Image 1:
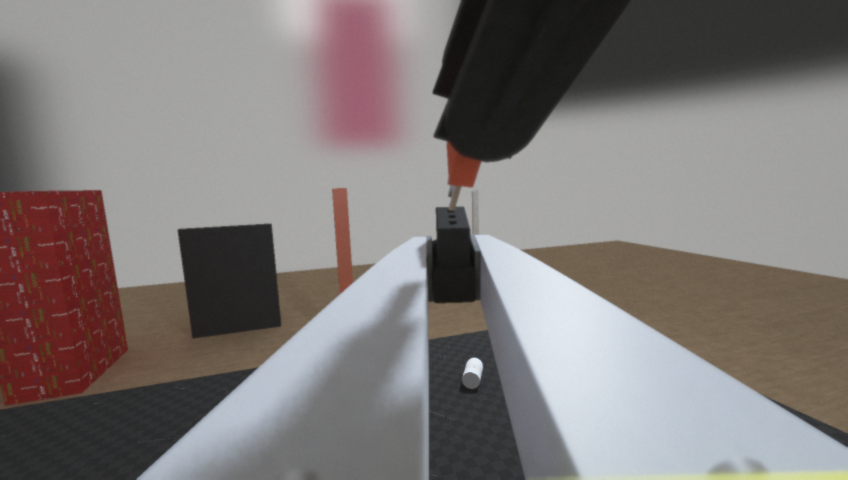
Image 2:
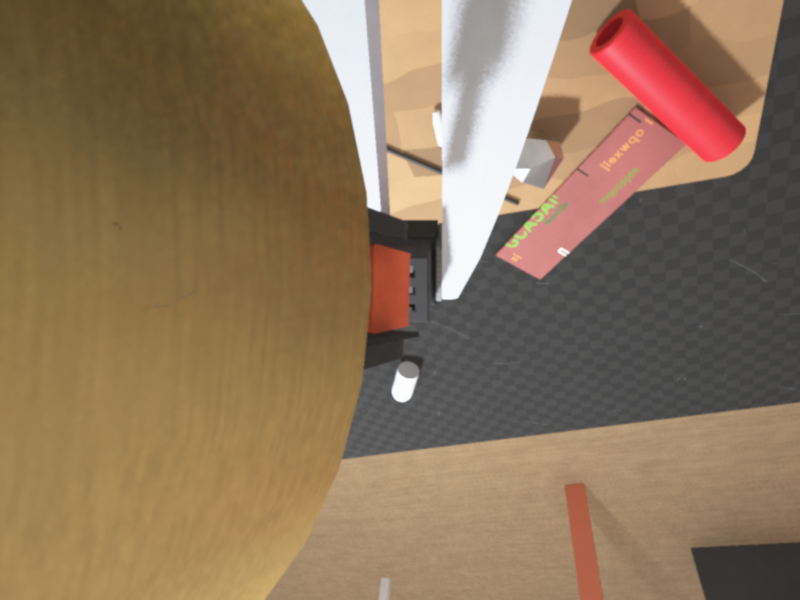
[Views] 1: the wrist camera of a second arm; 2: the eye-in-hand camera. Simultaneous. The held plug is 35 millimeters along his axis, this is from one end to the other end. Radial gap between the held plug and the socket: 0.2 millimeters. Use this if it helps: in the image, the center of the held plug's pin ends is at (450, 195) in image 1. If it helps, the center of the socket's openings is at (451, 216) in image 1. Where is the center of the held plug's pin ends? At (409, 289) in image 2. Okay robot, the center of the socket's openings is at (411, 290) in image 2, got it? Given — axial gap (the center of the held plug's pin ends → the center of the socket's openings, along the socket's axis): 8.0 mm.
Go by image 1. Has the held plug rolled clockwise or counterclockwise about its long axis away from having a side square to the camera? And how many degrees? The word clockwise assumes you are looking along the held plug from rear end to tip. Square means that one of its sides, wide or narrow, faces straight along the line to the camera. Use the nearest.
Counterclockwise, 13 deg
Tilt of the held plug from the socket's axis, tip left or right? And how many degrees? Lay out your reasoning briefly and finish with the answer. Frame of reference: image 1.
Tip at (450, 195)
10 mm back along its center line: (458, 168)
If it were straight, that would be at (450, 159)
The difference has a component of 7.5 px right
At about 3.75 px/mm, that's 7.5 / 3.75 = 2.0 mm
Its rear end leans asin(2.0 / 10) = 12° that way, so its tip points left
Final answer: Left, 12 deg
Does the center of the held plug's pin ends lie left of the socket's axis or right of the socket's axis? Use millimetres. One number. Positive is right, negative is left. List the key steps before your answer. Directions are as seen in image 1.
Tip at (450, 195), socket at (451, 216)
Gap along the axis ≈ 8.0 mm
Pushed straight in, it lands at (451, 221)
Its miss has a component of 0.7 px left
Scale that way ≈ 3.38 px/mm
Offset = 0.7 / 3.38 = 0.2 mm
Final answer: -0.2
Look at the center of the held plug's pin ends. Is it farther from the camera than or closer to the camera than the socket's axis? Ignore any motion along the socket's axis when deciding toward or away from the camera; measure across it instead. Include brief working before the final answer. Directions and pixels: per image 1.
Image 1: tip at (450, 195), socket at (451, 216)
Image 2: tip at (409, 289), socket at (411, 290)
Let g be the gap along the axis, d the offset away from image 1's camera, and s the offset to the right in image 1
s ≈ -0.2 mm
In image 1 it looks 6.0 mm out along the axis: 0.94 g + 0.34 d = 6.0
In image 2 it looks -0.1 mm out along the axis: 0.47 g + 0.87 d + 0.12 s = -0.1
Solving: g = 8.0 mm, d = -4.4 mm
Final answer: Closer
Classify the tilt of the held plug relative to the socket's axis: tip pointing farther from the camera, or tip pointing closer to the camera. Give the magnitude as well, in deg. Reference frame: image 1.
Farther, 27 deg
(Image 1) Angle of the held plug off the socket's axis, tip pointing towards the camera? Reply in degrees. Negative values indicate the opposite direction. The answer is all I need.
-27
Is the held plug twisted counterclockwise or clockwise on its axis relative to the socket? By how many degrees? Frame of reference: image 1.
Counterclockwise, 2 deg
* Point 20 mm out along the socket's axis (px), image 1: (450, 149)
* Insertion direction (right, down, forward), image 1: [0.03, 0.91, 0.41]
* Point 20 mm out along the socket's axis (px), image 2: (403, 331)
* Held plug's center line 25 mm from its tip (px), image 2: (376, 289)
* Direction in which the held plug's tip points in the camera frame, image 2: [0.28, -0.01, 0.96]
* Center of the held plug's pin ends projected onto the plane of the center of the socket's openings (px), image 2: (412, 275)
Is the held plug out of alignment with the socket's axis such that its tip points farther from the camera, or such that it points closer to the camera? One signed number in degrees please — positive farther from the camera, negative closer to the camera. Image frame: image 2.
+26
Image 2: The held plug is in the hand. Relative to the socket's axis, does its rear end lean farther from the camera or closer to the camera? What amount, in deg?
Closer, 26 deg
